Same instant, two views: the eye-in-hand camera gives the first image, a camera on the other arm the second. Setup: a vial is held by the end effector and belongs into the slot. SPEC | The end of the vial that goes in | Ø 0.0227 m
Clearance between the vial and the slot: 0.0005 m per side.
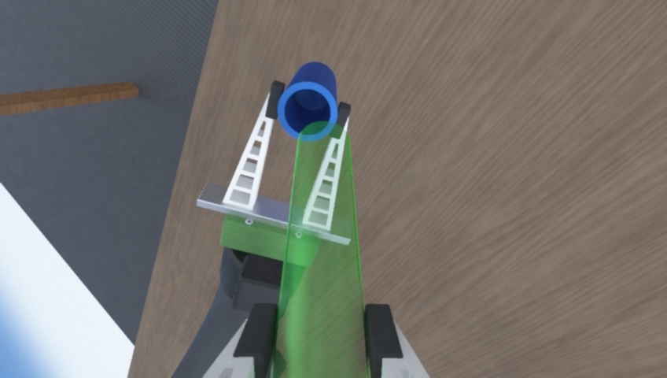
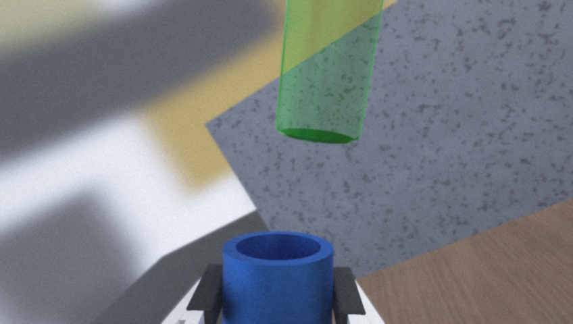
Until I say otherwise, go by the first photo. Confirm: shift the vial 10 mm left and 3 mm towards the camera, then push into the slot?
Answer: Not yet. Swing the vial's back end 3.5° left and 15.0° towards the camera, pivoting on its tip. Then make that move, and slide it straight in.
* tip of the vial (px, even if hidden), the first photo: [323, 142]
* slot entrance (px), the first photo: [307, 112]
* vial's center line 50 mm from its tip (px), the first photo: [322, 230]
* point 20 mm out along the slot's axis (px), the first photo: [304, 123]
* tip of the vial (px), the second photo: [316, 135]
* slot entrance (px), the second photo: [278, 245]
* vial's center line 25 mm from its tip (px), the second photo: [329, 36]
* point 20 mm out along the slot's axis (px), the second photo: [279, 174]
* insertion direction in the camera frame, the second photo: [-0.01, 1.00, 0.02]
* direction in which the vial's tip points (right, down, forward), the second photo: [-0.10, 0.96, 0.27]
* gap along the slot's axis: 31 mm
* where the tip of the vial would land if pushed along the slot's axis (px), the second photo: [315, 248]
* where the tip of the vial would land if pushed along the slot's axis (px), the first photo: [325, 122]

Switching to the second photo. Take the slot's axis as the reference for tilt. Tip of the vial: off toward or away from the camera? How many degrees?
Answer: Away, 14.4°

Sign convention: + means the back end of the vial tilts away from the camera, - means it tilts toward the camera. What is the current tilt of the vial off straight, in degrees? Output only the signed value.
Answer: -14.4
